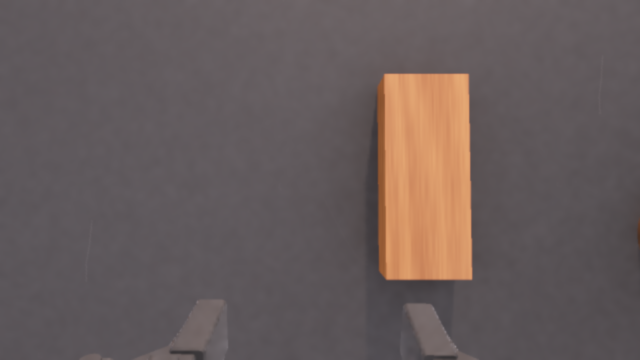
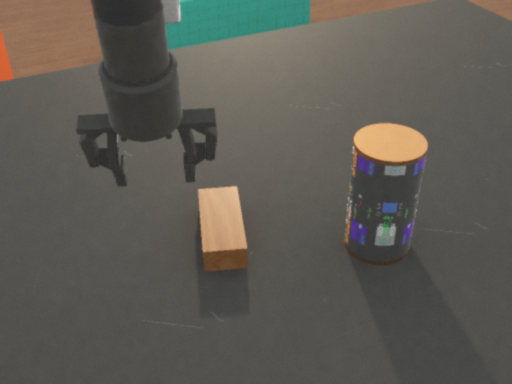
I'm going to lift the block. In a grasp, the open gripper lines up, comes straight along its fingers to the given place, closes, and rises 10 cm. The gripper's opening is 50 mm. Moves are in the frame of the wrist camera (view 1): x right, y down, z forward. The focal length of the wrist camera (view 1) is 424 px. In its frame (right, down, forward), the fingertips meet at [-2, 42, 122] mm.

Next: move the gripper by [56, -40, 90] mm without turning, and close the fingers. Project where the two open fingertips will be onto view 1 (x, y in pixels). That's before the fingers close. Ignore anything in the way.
[378, 183] and [478, 185]

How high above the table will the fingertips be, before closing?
25 mm

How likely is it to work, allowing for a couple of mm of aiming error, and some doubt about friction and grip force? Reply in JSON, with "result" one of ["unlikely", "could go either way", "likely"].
{"result": "could go either way"}

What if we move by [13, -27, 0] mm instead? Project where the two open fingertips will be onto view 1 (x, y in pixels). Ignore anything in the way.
[272, 230] and [445, 234]
